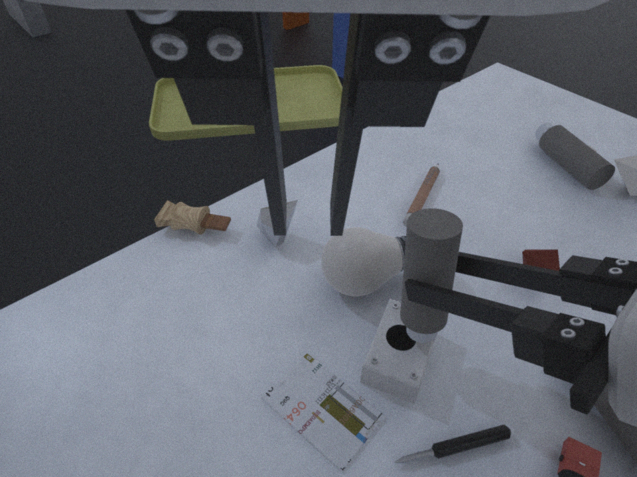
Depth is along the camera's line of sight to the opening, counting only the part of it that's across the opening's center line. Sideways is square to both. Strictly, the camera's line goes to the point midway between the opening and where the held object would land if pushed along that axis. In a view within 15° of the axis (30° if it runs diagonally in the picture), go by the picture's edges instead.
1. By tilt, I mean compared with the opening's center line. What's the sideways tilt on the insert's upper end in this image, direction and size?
Left, 6.3°
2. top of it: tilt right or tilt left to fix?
right
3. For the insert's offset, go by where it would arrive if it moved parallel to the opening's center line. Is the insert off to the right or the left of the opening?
It's off to the right.
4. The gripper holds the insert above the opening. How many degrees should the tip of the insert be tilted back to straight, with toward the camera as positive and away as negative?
-7.3°
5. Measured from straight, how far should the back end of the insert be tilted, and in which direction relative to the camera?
7.3°, toward the camera
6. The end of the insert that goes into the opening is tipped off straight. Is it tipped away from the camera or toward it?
toward
